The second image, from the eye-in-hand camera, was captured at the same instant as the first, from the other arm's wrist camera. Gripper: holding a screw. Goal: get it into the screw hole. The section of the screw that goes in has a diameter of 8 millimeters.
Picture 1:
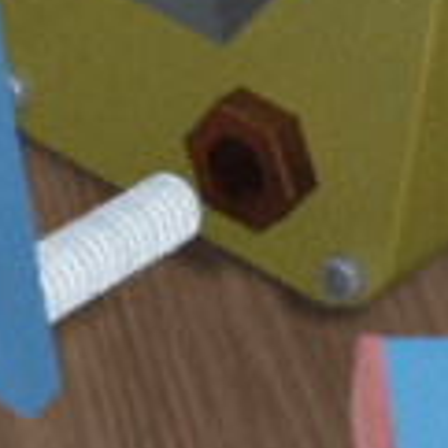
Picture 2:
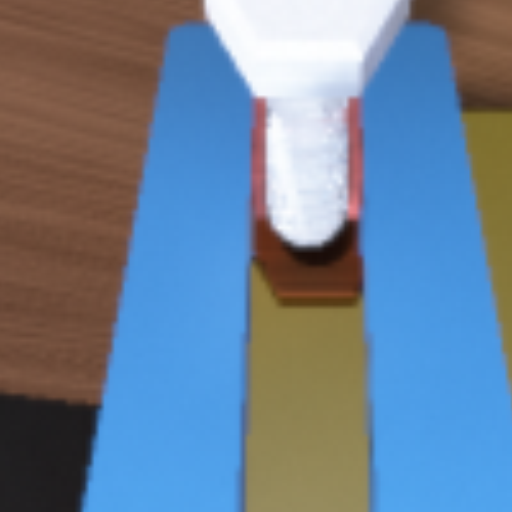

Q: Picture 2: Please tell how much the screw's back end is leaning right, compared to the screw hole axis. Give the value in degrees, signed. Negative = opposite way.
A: 0
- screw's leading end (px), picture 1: [174, 205]
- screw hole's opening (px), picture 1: [235, 169]
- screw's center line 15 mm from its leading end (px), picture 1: [81, 260]
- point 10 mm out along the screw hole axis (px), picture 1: [176, 203]
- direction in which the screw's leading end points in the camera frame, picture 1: [0.68, -0.40, 0.61]
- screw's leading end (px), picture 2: [307, 206]
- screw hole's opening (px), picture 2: [317, 229]
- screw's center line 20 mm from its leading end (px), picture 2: [307, 139]
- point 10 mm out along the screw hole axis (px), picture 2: [317, 201]
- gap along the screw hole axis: 12 mm
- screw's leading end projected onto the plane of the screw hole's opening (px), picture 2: [307, 239]
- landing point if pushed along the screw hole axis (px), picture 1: [243, 164]
